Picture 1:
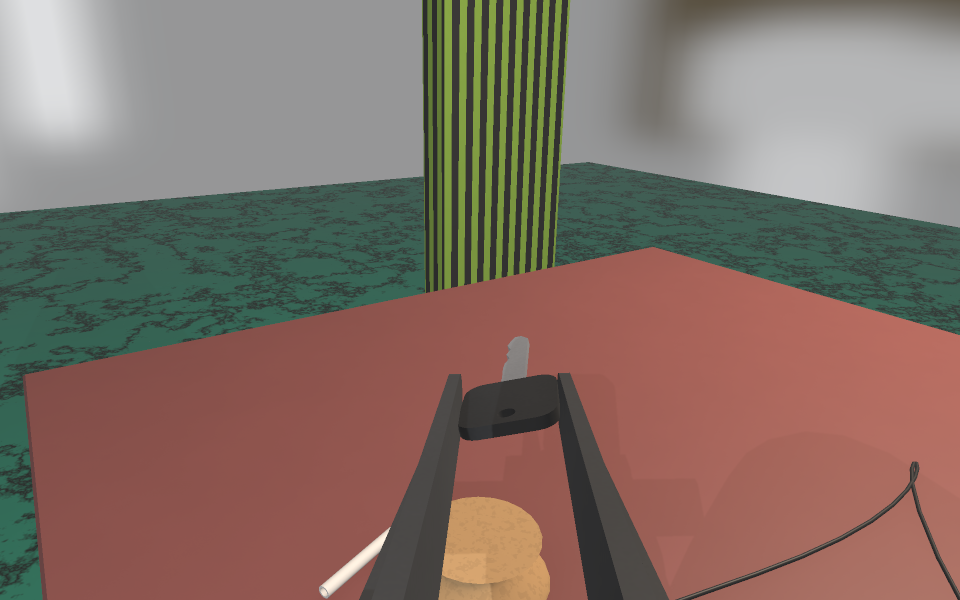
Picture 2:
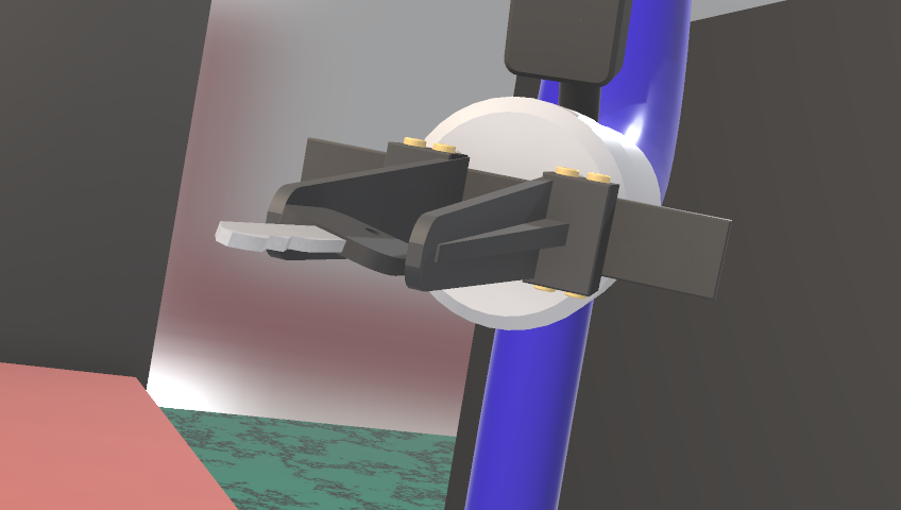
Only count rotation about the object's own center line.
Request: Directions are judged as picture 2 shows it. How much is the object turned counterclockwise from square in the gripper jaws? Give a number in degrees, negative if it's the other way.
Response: -11.8

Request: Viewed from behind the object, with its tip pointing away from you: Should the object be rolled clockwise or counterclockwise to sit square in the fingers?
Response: Clockwise

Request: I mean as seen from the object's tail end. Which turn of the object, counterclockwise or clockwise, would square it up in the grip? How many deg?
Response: Clockwise, 11.8°
